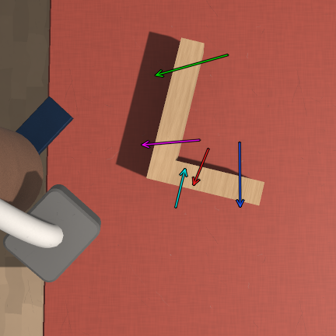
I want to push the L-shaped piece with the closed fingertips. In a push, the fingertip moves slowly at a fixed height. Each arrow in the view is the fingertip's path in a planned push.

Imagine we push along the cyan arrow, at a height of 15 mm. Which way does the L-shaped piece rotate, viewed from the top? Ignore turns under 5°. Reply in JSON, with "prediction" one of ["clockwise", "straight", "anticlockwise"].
{"prediction": "straight"}
